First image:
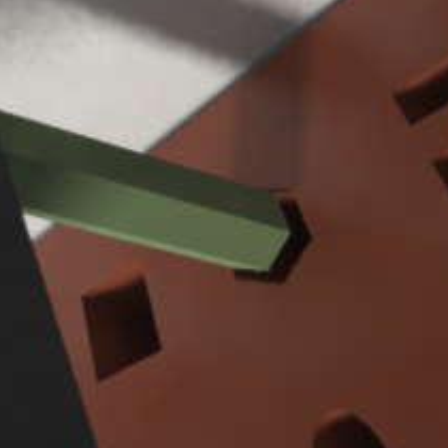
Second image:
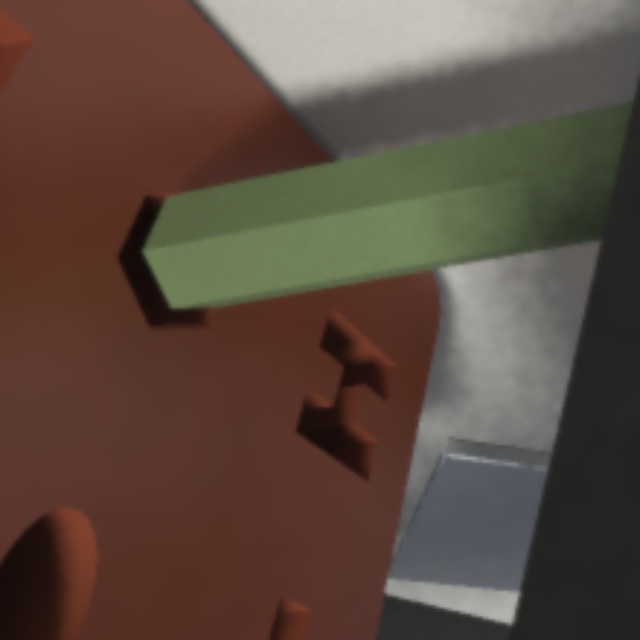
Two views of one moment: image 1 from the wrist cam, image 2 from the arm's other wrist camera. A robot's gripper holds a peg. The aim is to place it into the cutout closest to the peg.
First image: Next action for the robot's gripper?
It's lined up and straight, so guide it straight in.
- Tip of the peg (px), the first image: [253, 230]
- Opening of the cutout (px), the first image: [263, 235]
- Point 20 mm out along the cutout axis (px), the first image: [177, 207]
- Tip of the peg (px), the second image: [193, 252]
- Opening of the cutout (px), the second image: [179, 259]
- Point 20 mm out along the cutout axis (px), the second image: [325, 236]
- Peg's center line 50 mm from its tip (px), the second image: [571, 181]
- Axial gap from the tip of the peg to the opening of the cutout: 2.0 mm
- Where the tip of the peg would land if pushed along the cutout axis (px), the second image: [179, 254]
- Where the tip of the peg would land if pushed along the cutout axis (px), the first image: [261, 233]
